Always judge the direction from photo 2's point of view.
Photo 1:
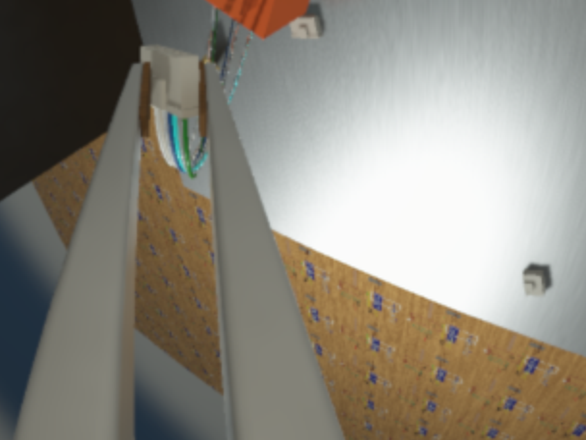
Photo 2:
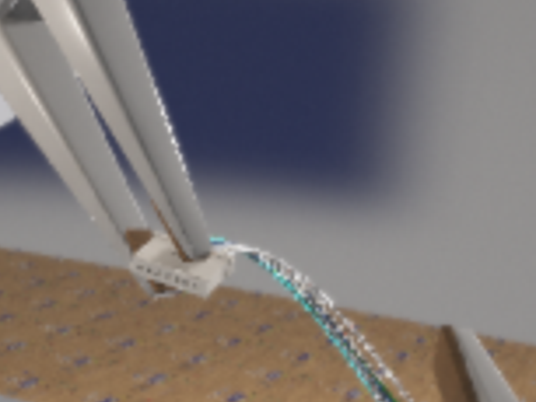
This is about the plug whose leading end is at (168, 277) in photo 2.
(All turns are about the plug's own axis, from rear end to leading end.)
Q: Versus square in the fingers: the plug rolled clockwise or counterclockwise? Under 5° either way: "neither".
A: Counterclockwise

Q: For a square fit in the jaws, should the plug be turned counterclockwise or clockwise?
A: Clockwise
